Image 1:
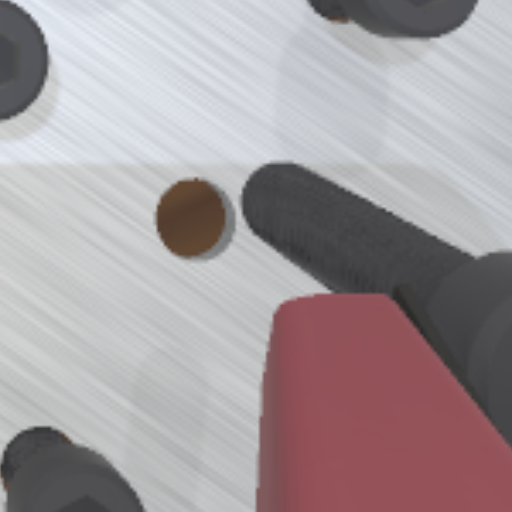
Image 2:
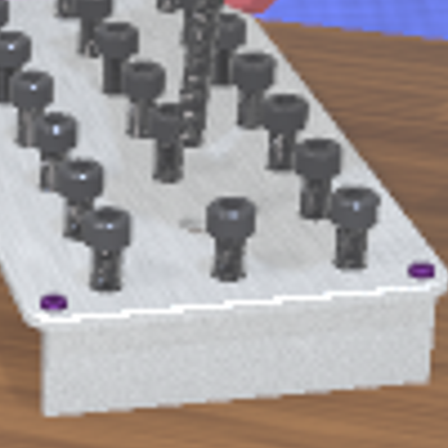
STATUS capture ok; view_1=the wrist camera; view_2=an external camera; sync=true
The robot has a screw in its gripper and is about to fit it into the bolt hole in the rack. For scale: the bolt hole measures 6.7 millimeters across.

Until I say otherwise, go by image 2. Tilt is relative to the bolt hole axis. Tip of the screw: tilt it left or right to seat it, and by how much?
Right by 5°
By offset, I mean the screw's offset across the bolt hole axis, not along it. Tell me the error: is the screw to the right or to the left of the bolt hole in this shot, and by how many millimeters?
To the left, 2 millimeters
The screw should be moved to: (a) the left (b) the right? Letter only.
b
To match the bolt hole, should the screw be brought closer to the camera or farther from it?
Farther
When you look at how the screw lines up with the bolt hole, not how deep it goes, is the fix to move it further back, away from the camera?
Yes
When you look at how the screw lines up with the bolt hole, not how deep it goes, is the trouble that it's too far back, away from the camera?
No
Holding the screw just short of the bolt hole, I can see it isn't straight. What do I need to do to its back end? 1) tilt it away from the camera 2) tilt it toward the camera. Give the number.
2
